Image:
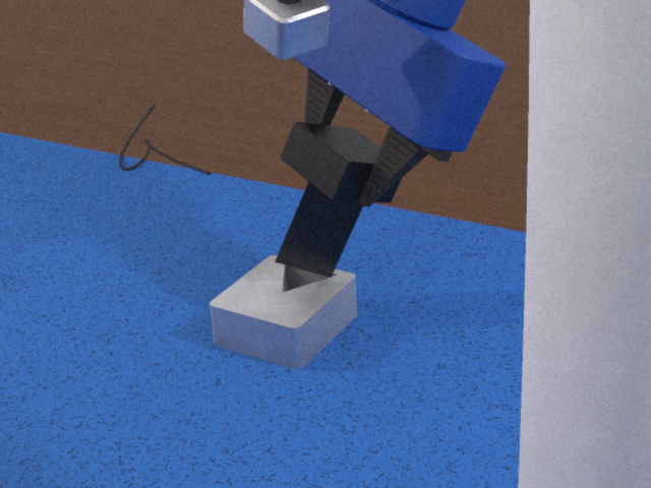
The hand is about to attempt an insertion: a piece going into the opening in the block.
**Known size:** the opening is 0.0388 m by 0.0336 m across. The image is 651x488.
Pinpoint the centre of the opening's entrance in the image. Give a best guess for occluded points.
(301, 276)
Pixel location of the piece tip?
(300, 261)
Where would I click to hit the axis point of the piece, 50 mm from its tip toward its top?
(331, 190)
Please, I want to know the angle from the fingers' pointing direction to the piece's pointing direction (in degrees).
0.0°
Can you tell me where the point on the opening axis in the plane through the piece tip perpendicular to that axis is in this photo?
(300, 262)
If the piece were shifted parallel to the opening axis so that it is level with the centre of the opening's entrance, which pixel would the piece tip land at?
(301, 275)
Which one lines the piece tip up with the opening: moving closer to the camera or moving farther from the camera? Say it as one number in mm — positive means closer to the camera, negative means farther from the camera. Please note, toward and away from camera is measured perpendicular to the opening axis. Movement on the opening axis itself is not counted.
1.2
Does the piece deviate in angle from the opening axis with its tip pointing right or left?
left
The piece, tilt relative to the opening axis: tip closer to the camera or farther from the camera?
closer
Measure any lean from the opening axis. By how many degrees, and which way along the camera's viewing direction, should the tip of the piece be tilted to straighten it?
2.5° away from the camera
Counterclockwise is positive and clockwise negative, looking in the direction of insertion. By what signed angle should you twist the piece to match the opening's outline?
+19.2°
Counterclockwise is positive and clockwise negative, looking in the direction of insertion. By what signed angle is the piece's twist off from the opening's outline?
-19.2°
